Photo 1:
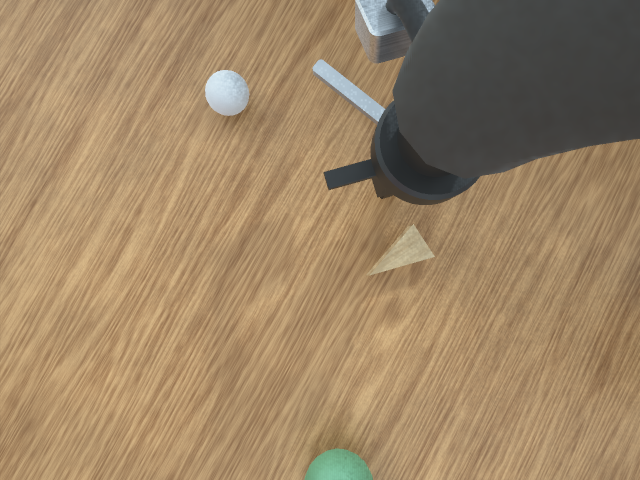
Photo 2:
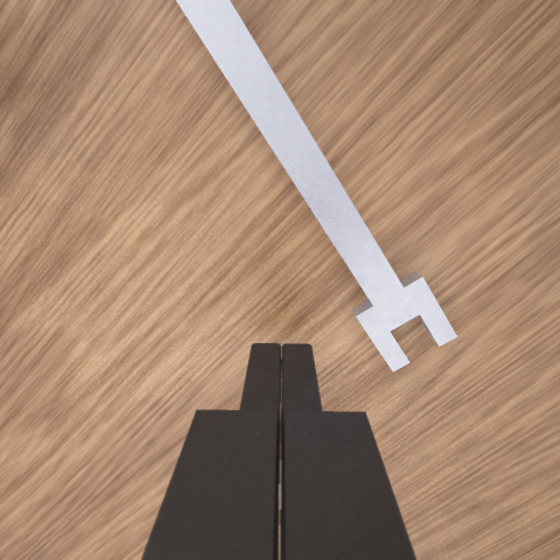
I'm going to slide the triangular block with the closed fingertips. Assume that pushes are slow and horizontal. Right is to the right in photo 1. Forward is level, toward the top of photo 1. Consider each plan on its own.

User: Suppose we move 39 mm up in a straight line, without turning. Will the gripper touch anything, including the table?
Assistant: No

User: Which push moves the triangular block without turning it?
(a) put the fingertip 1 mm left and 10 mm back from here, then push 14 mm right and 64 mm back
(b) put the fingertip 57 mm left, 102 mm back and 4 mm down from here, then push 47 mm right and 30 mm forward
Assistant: (b)

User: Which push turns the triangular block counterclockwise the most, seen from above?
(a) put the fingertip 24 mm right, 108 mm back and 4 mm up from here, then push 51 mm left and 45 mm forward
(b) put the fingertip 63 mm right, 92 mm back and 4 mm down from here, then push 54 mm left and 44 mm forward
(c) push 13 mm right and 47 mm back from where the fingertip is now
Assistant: (b)
